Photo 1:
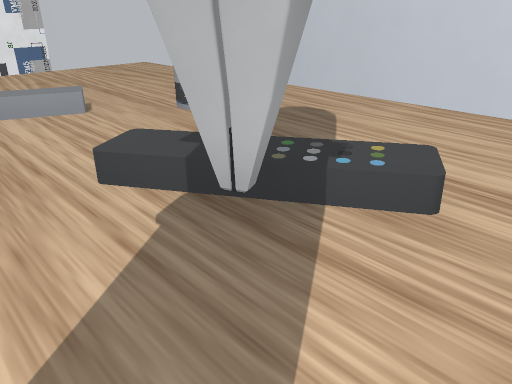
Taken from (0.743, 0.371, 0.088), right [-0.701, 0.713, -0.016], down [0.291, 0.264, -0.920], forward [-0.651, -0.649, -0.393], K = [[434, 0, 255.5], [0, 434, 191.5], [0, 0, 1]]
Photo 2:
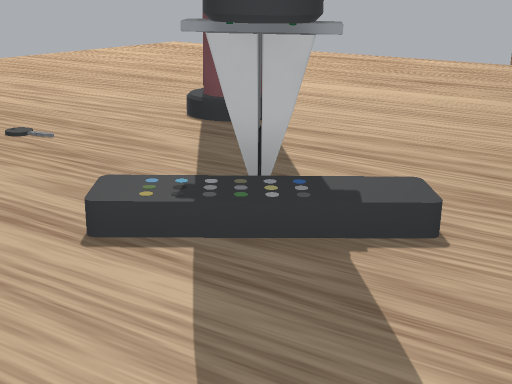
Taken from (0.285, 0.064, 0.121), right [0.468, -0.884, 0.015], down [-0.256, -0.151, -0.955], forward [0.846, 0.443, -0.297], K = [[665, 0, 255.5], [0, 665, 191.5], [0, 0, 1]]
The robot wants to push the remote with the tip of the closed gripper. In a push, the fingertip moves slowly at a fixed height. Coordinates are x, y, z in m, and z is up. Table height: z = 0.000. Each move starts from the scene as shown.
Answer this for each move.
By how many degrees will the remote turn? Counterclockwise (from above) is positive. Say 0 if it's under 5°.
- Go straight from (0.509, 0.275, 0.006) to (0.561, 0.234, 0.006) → -11
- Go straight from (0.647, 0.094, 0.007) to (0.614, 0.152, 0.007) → 0
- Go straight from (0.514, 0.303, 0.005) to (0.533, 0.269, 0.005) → 0
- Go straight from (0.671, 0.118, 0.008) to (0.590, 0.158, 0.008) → -15
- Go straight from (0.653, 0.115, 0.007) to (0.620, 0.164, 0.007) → 0
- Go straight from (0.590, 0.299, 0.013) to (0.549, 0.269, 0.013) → 17
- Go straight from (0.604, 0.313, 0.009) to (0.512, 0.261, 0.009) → 34
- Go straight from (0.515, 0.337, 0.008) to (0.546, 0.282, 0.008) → 0
